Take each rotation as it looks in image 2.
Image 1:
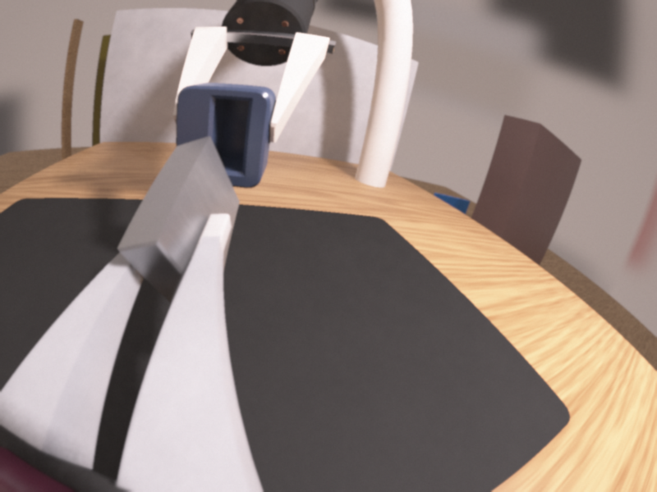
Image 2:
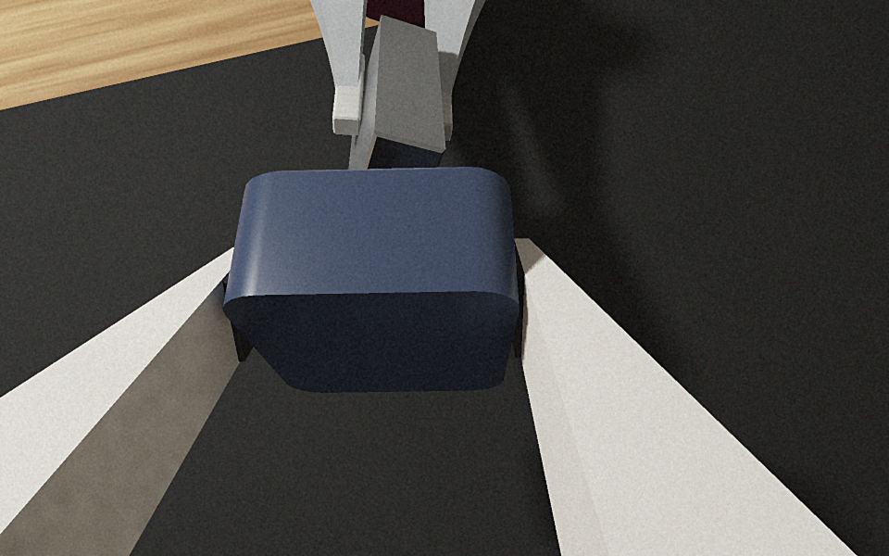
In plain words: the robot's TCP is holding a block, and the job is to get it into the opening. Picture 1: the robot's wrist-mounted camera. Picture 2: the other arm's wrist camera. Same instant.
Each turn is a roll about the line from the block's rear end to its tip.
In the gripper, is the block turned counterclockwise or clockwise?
clockwise
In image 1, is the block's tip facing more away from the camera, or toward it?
away
